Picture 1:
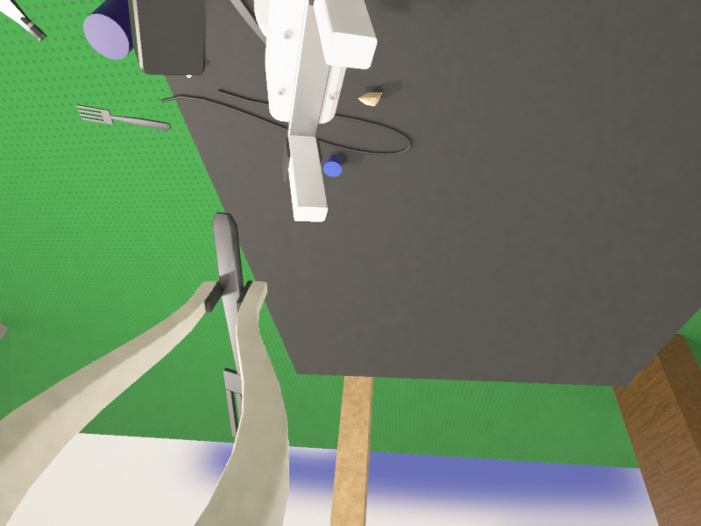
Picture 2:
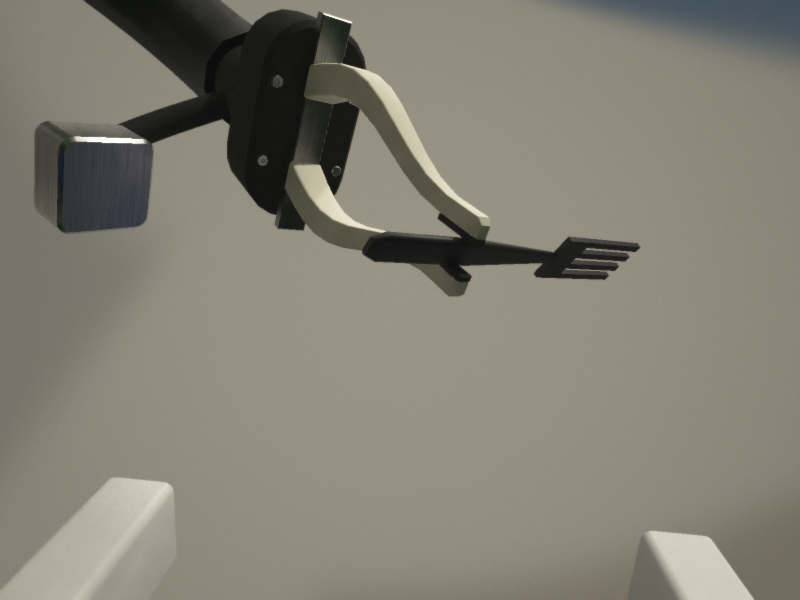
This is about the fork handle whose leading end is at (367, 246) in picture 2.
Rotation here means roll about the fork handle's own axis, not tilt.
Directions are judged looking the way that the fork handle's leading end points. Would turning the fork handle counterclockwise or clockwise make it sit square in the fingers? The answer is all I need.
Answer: clockwise
